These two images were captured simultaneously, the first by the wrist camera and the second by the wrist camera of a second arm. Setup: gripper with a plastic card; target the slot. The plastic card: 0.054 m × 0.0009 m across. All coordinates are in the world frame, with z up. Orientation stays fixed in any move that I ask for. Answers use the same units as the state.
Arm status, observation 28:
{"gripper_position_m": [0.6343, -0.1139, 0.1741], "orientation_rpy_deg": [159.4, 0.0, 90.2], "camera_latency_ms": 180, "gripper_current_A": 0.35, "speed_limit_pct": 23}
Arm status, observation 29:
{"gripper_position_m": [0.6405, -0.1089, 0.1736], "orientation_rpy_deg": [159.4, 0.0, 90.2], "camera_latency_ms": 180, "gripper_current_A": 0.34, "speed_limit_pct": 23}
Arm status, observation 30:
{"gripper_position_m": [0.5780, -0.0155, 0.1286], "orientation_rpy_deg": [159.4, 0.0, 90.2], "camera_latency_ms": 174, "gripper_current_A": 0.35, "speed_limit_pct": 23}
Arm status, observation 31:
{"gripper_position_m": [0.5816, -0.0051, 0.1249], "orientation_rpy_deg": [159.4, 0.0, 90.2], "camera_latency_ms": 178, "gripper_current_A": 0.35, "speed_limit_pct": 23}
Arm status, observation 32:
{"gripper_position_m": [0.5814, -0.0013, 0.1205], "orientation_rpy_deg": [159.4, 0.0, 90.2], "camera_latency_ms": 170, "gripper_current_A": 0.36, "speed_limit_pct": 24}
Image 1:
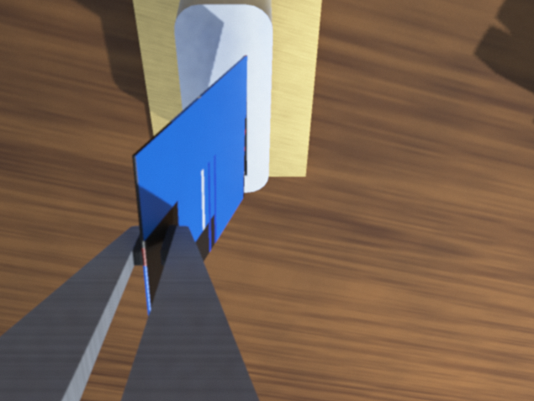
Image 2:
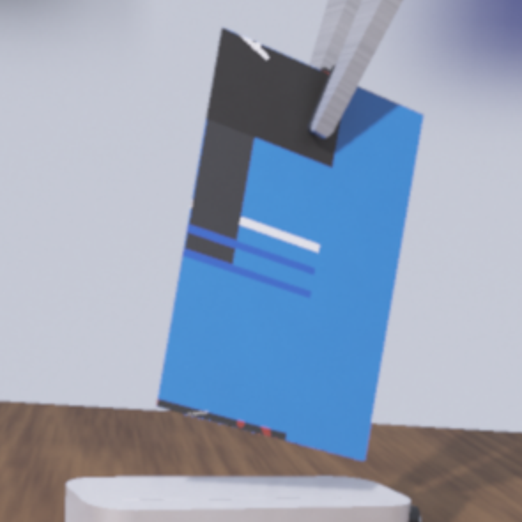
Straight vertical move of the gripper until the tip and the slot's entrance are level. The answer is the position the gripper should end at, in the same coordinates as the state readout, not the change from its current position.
[0.5814, -0.0013, 0.1056]

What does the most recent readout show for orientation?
[159.4, 0.0, 90.2]

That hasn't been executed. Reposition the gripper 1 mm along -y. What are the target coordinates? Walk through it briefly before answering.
Now at [0.5814, -0.0013, 0.1205]
Move by [0.0000, -0.0010, 0.0000]
x: 0.5814 + 0.0000 = 0.5814
y: -0.0013 - 0.0010 = -0.0023
z: 0.1205 + 0.0000 = 0.1205
Final answer: [0.5814, -0.0023, 0.1205]
